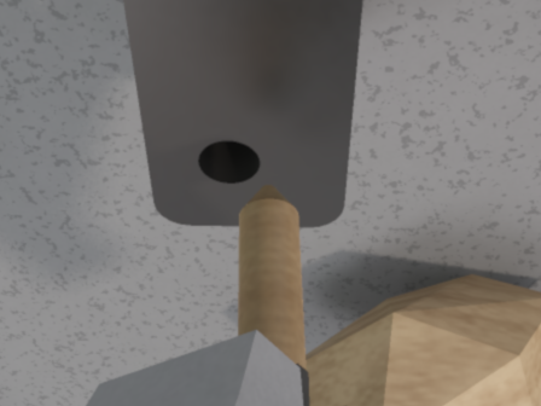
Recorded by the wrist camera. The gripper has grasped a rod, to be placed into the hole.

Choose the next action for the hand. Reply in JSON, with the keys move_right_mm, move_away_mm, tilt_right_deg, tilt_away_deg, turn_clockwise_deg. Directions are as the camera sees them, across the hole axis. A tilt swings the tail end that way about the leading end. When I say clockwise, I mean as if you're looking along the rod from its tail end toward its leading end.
{"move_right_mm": -4.4, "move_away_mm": 3.0, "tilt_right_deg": -2, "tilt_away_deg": -3, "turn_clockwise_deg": 0}

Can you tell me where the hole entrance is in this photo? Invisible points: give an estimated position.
(229, 162)

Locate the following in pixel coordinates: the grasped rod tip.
(268, 189)

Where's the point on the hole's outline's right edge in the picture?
(260, 164)

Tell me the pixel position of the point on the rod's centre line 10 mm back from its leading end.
(269, 271)

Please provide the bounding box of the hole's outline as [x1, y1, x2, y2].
[198, 140, 259, 183]

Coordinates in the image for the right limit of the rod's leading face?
(275, 189)

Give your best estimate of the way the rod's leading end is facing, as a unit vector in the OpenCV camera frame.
[0.01, -0.73, 0.68]

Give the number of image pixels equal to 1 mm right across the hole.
8.9

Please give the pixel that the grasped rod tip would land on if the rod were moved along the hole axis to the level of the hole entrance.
(269, 145)

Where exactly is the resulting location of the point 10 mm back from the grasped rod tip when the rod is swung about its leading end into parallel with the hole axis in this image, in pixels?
(265, 267)
